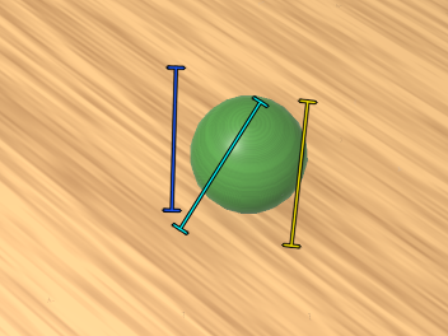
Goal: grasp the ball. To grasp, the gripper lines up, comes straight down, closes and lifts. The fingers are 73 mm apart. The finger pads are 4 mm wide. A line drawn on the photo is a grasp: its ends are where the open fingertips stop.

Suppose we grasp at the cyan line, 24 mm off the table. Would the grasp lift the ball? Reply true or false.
true
